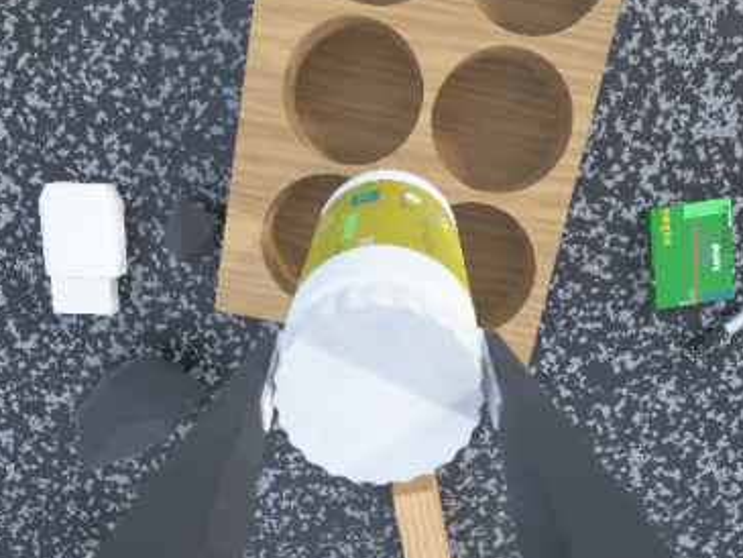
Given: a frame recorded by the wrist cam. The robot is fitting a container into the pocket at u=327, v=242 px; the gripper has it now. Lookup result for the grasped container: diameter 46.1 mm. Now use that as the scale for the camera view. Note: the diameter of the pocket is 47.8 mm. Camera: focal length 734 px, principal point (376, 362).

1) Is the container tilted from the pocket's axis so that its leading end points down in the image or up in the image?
Up
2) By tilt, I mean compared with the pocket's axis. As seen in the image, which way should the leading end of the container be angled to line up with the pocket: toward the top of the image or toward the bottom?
bottom
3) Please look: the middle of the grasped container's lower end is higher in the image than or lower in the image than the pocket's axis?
Higher
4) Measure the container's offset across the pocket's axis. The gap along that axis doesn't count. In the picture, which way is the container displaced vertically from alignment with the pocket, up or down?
Up
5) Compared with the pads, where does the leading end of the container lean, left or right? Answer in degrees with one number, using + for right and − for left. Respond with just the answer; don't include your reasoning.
+2
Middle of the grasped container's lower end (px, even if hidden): (387, 238)
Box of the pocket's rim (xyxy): [260, 173, 394, 308]
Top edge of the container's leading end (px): (387, 174)
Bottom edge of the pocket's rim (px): (328, 308)
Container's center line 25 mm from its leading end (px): (385, 264)
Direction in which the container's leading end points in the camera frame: [0.03, -0.47, 0.88]
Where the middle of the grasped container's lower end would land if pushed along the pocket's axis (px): (388, 233)
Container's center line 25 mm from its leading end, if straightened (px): (384, 246)
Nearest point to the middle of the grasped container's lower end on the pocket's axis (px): (322, 248)
